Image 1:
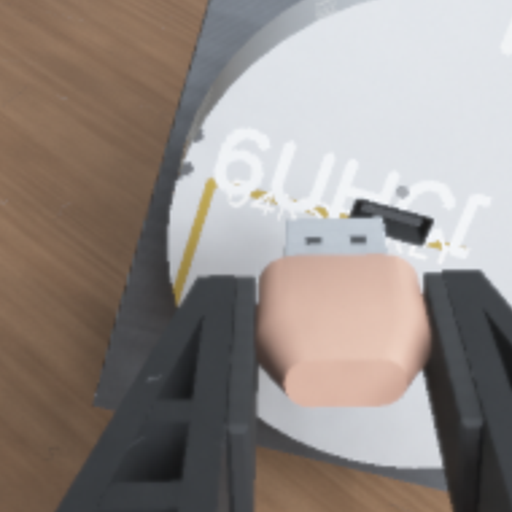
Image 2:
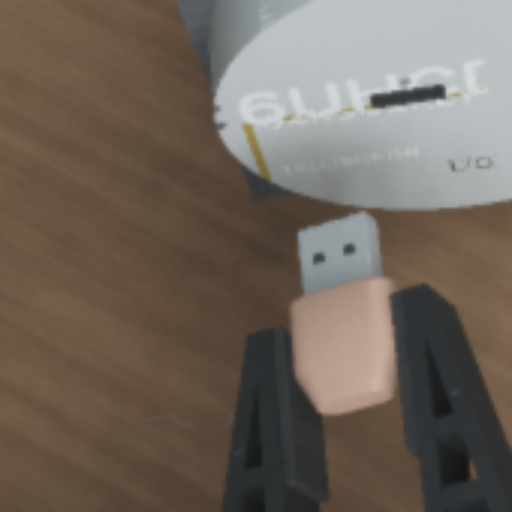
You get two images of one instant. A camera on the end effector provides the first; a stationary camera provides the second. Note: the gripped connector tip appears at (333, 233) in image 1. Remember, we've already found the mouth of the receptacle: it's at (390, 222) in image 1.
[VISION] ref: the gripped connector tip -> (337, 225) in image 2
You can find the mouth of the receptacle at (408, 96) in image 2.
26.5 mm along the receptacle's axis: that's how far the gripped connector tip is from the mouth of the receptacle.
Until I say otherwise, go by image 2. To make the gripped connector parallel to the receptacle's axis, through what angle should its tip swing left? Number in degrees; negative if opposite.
0
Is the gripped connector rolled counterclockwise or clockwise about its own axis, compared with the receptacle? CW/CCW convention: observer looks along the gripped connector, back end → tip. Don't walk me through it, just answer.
counterclockwise
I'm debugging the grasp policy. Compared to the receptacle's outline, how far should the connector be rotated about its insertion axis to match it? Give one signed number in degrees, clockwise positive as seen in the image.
19°
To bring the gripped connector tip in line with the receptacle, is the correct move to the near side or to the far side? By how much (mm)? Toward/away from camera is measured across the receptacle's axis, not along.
far side, 7.9 mm
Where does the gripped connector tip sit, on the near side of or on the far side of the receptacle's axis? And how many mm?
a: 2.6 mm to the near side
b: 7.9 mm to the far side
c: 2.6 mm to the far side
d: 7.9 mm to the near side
d
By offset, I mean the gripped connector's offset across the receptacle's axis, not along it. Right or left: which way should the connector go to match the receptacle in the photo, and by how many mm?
Right, 13.9 mm
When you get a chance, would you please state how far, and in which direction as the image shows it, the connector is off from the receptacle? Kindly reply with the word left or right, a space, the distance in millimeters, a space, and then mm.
left 13.9 mm
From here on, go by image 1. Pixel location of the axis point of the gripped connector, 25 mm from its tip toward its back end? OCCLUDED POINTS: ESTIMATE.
(343, 353)
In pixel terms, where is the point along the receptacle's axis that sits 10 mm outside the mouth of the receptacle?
(397, 254)
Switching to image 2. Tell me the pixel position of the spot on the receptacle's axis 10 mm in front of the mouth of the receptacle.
(414, 148)
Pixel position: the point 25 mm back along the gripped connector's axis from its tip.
(351, 372)
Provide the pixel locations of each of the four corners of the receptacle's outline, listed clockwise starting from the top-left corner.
(368, 94), (444, 83), (447, 98), (372, 109)
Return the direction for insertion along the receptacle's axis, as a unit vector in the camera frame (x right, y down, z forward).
[-0.14, -0.88, 0.46]
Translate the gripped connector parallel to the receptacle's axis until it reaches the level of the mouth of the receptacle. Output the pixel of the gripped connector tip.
(322, 82)
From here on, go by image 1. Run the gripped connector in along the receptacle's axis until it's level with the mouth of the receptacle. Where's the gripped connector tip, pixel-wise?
(325, 148)
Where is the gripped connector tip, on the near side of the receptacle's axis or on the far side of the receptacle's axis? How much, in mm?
near side, 14.0 mm
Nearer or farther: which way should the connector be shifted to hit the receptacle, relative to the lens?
Farther
